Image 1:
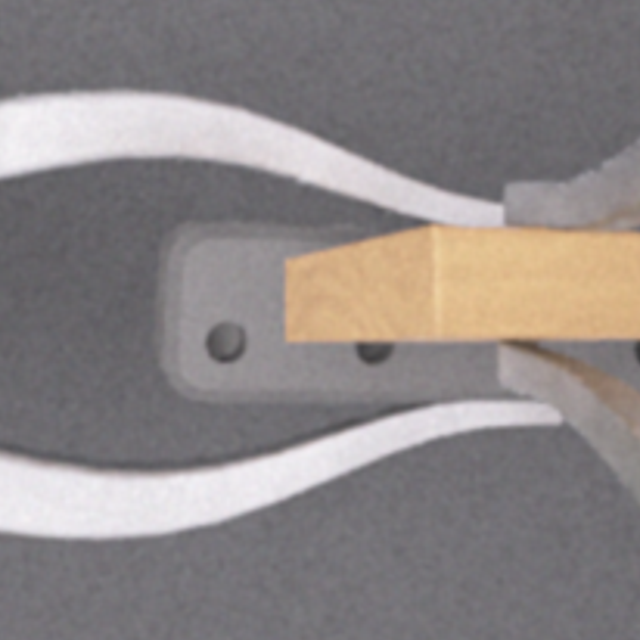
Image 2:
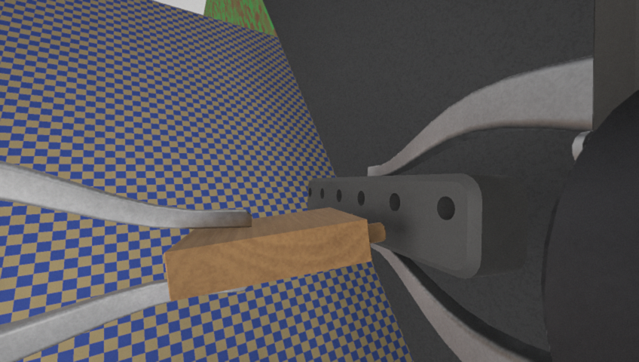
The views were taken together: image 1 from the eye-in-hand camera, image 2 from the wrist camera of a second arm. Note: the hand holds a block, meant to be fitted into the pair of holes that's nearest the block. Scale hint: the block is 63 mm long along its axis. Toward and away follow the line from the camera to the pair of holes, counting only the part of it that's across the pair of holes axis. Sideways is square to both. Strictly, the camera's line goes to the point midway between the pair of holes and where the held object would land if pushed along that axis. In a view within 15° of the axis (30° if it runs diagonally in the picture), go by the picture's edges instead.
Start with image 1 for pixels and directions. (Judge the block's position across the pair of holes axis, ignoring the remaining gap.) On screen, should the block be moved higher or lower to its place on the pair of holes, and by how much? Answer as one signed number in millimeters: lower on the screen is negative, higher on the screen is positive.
-12.8 mm

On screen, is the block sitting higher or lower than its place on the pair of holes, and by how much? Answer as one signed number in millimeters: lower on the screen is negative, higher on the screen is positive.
+12.8 mm

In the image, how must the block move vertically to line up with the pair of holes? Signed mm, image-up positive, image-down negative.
-12.8 mm

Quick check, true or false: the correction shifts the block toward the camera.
True

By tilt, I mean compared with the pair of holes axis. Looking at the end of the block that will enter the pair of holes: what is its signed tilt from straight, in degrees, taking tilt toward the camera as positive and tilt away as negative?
3°

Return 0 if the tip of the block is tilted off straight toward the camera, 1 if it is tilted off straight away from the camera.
0

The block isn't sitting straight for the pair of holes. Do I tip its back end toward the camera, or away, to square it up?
Toward

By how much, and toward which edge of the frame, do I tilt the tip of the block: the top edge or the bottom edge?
10° toward the top edge

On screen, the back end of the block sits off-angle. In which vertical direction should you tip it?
Down
